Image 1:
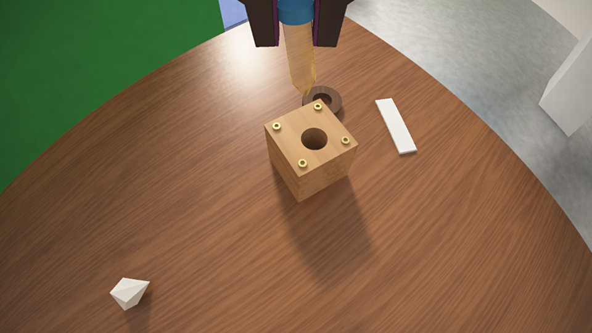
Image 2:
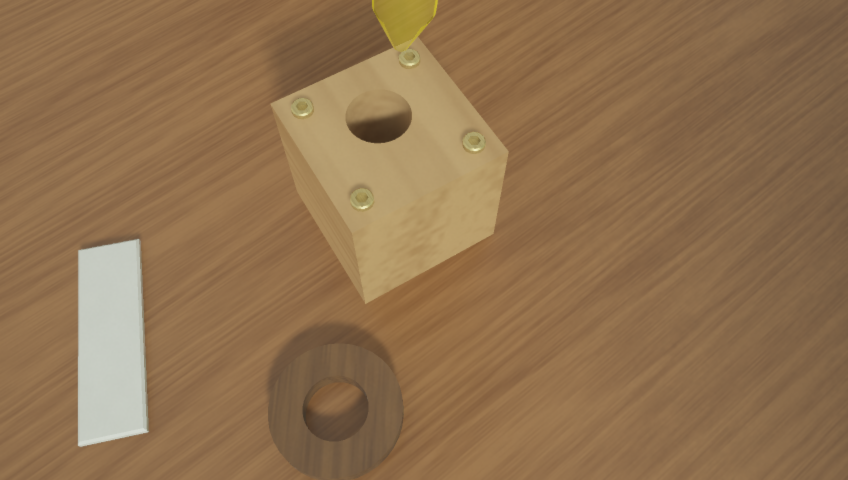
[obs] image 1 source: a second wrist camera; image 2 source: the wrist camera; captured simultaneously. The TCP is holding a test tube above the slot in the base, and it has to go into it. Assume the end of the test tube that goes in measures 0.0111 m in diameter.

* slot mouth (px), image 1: [314, 138]
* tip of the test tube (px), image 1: [304, 93]
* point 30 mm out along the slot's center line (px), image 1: [317, 103]
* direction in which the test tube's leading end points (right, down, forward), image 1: [0.09, 0.46, 0.88]
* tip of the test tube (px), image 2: [400, 45]
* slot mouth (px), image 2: [378, 115]
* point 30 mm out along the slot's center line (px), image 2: [369, 17]
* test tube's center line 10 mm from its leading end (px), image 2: [404, 5]
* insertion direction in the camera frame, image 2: [0.00, 0.46, 0.89]
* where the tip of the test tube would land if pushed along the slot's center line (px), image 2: [404, 139]
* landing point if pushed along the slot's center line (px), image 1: [303, 129]
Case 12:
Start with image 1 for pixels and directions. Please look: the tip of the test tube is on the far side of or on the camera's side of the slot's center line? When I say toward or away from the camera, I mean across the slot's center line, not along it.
far side
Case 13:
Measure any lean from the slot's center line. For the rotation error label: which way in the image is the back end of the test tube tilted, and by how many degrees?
Left, 5°
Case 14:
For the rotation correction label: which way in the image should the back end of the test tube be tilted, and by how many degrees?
Right, 5°
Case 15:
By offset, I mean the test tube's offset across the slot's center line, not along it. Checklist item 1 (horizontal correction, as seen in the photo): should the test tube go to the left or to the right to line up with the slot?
Right
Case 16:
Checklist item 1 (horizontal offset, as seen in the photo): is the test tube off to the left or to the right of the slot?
Left
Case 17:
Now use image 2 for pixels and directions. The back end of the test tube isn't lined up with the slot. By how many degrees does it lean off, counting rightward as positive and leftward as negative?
+5°
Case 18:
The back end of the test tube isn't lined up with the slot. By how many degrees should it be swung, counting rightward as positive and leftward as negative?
-5°
